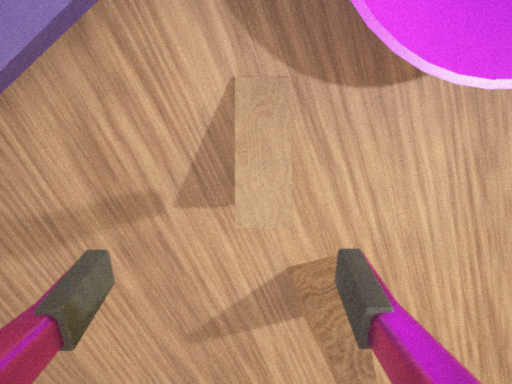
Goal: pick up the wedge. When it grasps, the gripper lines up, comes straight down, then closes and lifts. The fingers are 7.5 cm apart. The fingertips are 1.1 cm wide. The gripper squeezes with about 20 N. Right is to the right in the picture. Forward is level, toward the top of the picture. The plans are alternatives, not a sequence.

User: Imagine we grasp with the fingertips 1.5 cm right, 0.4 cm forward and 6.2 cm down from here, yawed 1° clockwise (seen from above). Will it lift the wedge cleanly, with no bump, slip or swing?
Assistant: No.

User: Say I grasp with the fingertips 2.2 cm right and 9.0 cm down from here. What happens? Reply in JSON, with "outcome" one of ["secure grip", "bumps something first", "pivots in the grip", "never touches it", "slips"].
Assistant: {"outcome": "secure grip"}

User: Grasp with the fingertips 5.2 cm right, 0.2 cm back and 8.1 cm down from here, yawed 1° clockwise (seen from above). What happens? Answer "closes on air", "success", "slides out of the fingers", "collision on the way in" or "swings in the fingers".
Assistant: collision on the way in

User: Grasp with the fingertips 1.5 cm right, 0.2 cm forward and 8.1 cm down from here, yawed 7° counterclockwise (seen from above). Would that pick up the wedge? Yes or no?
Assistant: Yes

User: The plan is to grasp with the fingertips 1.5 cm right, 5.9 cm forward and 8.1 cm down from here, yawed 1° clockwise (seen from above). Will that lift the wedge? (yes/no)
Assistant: no

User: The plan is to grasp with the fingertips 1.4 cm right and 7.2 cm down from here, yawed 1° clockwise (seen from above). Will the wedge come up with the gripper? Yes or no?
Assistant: Yes

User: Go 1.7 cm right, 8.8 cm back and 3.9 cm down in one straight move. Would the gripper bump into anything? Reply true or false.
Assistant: true

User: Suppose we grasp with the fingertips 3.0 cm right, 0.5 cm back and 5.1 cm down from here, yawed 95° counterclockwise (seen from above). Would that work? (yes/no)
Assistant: no
